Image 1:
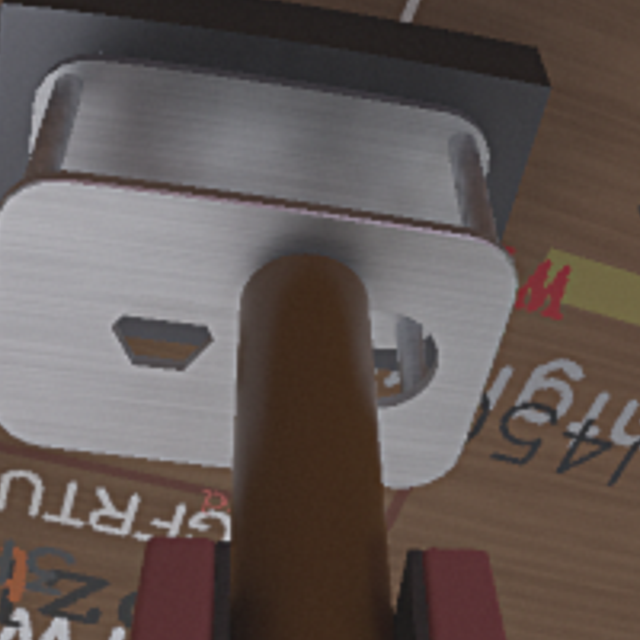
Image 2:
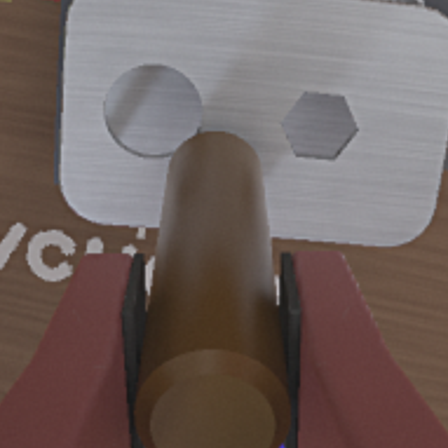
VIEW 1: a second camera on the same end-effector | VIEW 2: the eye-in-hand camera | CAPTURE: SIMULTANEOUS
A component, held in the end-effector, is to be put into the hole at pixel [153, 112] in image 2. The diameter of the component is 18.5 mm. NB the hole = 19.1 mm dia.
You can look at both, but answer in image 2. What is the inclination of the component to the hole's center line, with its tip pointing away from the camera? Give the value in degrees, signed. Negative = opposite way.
0
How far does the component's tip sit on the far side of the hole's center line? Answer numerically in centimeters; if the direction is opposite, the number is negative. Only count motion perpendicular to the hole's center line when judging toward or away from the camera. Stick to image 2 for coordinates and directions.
+1.0
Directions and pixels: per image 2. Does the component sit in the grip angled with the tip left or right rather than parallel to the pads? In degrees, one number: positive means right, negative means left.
0
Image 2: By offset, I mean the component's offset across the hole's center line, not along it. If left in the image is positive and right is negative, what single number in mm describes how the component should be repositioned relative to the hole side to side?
+13 mm
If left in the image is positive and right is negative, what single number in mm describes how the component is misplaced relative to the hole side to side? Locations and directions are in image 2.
-13 mm
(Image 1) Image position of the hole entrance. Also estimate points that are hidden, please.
[375, 361]
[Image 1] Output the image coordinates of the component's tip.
[304, 298]
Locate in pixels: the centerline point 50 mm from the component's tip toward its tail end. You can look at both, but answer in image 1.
[308, 556]
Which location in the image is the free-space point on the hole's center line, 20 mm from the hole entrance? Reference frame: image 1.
[383, 451]
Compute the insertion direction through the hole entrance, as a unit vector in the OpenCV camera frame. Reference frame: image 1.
[-0.06, -0.72, 0.69]
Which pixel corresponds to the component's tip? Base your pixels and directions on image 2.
[215, 172]
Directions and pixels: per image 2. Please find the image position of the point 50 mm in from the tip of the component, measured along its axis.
[213, 286]
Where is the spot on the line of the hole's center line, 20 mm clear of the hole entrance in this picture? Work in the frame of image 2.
[145, 143]
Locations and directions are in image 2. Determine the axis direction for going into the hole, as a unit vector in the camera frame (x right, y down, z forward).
[-0.08, -0.49, 0.87]
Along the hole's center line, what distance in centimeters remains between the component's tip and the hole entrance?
0.2 cm
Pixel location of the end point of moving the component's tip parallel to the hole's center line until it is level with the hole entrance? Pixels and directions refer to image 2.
[215, 170]
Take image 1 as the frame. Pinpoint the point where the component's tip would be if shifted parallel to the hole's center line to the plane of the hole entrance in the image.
[304, 292]
